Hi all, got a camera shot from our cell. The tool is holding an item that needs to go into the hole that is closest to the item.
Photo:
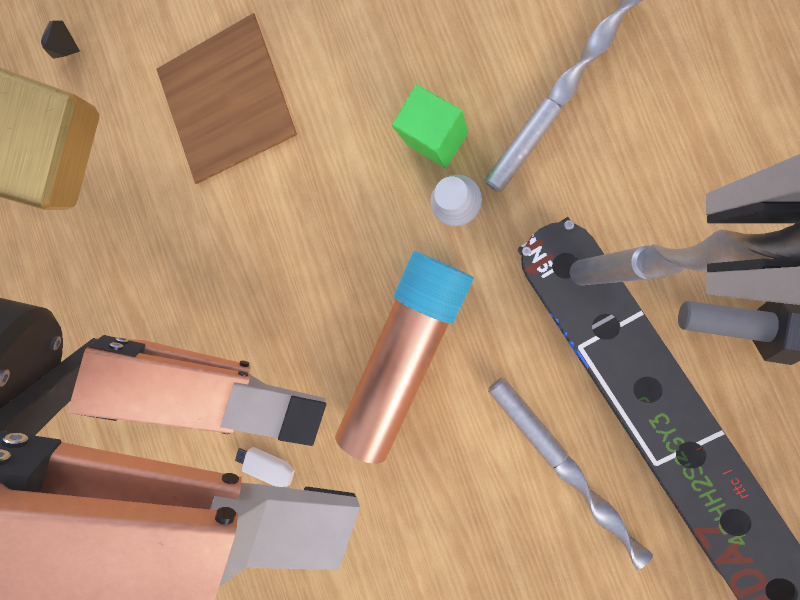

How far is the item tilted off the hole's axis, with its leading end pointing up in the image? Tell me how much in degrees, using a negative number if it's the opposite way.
-3

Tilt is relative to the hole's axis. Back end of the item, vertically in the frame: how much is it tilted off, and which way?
3°, up

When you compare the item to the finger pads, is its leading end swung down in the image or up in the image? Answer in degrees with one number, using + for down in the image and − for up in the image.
+2

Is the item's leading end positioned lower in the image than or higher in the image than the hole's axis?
lower

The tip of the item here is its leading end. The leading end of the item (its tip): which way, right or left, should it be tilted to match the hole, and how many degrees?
Right, 17°

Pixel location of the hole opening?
[565, 265]

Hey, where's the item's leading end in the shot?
[581, 272]

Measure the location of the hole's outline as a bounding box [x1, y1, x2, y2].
[552, 252, 579, 278]

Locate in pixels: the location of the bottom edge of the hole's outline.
[565, 278]

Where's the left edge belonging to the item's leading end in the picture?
[571, 272]

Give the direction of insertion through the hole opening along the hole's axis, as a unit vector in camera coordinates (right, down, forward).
[0.24, -0.03, 0.97]

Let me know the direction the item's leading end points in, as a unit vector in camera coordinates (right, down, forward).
[-0.06, 0.03, 1.00]

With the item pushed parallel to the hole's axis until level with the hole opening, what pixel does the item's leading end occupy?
[580, 272]

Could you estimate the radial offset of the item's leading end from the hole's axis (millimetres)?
6.7 mm
